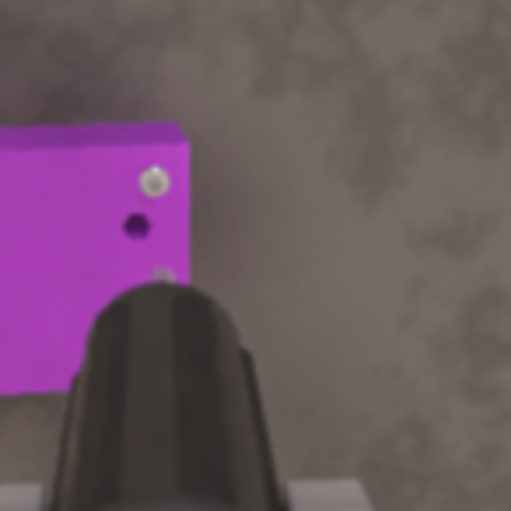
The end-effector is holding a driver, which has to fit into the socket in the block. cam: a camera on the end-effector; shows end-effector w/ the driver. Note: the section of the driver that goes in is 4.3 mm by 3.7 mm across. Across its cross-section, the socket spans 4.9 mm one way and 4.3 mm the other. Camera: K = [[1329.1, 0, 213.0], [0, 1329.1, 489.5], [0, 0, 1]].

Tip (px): (161, 279)
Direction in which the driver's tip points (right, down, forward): [-0.04, -0.42, 0.91]
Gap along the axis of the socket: 18.4 mm
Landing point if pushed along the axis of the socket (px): (146, 237)
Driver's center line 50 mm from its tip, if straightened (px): (218, 437)
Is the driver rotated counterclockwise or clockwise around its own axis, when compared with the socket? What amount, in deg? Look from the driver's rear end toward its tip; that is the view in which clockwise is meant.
Can't tell exactly from this view: probably between 11° clockwise and 21° counterclockwise. A closer look or another angle would help.
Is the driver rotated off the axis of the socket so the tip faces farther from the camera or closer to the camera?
Farther
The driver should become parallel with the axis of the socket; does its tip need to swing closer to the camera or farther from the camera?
Closer
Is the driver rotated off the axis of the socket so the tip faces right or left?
Right
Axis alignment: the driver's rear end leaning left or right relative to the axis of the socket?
Left
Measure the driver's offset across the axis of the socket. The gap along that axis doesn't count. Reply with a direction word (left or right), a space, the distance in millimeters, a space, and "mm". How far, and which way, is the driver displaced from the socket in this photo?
right 0.9 mm
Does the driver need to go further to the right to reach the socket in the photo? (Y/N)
N
